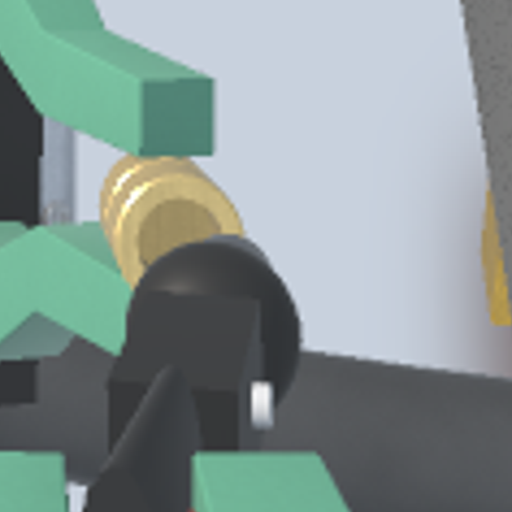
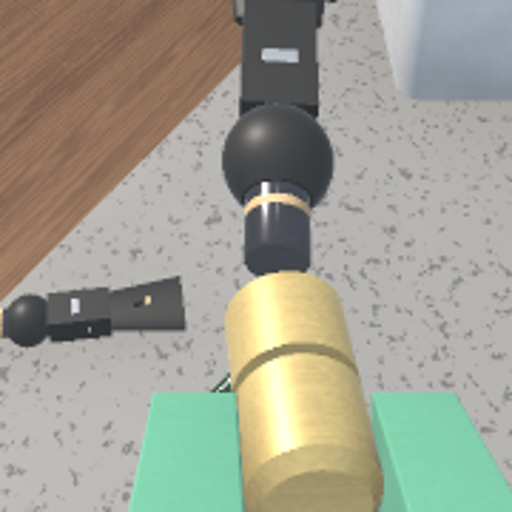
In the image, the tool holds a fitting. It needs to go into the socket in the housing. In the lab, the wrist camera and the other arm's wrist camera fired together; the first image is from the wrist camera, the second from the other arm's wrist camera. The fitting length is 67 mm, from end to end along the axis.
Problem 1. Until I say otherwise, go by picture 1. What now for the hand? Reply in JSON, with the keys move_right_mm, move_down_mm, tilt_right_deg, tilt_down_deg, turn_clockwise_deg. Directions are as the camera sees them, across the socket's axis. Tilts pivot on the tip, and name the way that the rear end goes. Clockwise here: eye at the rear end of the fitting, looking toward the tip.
{"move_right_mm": -3.5, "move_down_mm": -1.0, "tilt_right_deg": 15, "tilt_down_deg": -7, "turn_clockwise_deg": 0}
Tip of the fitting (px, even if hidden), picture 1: (230, 277)
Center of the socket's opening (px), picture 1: (180, 243)
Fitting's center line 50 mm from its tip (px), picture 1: (159, 508)
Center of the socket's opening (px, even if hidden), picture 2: (283, 315)
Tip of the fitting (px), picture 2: (277, 263)
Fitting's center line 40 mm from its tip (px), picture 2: (278, 35)
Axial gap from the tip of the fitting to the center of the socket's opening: 11.8 mm
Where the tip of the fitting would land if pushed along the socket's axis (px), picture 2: (290, 337)
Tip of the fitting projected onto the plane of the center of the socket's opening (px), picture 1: (213, 253)
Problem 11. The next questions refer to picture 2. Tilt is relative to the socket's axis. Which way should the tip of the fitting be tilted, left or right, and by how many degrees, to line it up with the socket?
Right, 9.3 degrees
